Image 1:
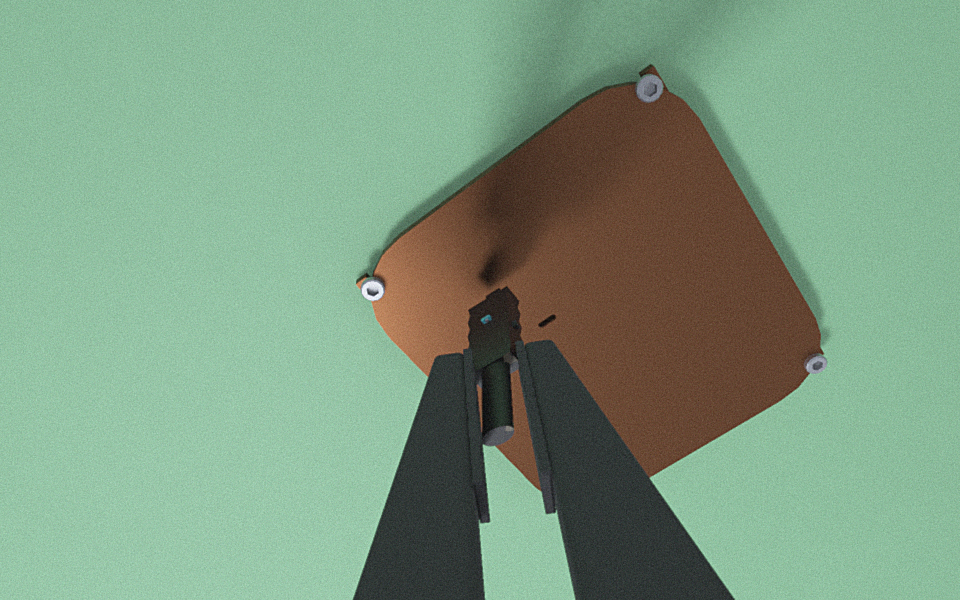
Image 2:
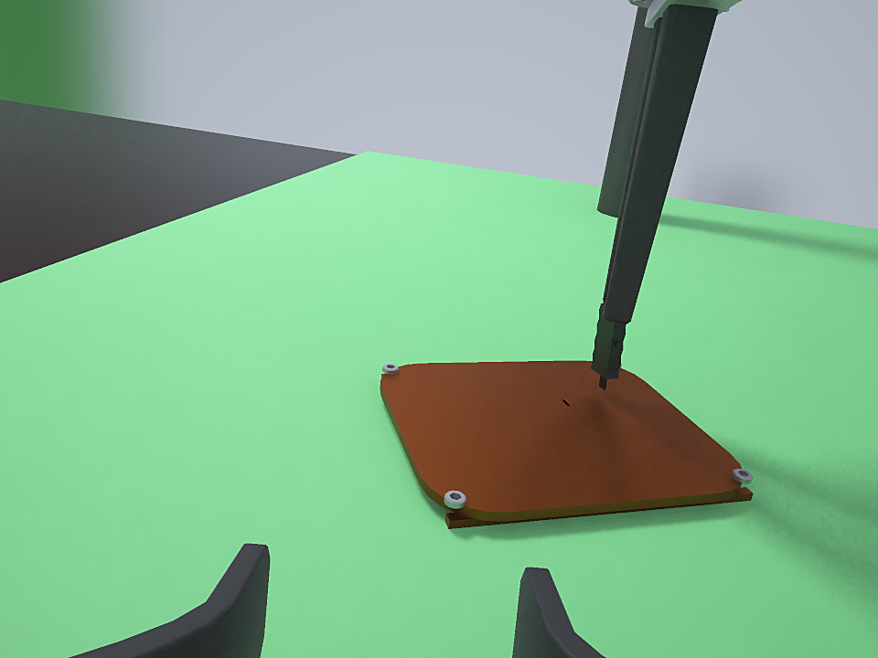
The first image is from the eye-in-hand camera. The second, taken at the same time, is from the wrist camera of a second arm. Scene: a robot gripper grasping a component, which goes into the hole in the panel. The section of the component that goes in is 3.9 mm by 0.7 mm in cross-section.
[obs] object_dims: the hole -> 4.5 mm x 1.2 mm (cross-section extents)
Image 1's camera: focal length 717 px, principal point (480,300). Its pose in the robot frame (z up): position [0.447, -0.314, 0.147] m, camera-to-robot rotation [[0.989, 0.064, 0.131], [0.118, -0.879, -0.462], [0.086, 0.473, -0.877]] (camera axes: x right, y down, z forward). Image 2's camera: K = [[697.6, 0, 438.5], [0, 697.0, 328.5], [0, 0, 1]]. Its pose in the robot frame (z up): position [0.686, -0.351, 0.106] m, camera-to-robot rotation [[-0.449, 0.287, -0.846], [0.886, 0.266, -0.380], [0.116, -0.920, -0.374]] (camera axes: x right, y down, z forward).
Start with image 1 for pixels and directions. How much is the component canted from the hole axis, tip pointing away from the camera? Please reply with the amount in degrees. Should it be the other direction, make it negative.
-3

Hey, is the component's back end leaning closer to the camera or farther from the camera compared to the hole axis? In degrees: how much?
Farther, 3 degrees

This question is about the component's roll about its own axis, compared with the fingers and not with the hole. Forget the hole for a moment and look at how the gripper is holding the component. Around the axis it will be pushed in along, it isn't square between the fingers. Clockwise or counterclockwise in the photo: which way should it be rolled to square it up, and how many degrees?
clockwise, 29 degrees

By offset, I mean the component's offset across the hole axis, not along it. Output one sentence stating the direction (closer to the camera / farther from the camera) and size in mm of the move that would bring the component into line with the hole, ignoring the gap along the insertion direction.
Move it 12 mm farther from the camera.

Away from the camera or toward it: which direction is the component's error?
Toward the camera.

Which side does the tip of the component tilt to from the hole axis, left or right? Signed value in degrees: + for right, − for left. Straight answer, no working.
+6

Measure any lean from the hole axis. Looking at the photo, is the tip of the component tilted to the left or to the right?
To the right.
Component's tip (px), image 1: (493,292)
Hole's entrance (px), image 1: (547,321)
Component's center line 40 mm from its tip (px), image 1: (497,414)
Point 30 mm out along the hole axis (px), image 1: (573,398)
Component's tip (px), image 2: (602,388)
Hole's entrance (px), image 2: (566,402)
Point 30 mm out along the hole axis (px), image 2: (584,316)
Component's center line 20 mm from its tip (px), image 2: (610,330)
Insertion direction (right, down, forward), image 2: [-0.12, 0.92, 0.37]
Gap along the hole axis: 2 mm
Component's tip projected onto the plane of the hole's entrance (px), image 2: (600,394)
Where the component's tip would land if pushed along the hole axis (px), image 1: (492,288)

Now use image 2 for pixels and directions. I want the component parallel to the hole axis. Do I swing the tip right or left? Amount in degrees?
Left, 4 degrees

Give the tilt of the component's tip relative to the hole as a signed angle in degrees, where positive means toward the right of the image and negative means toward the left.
+4°
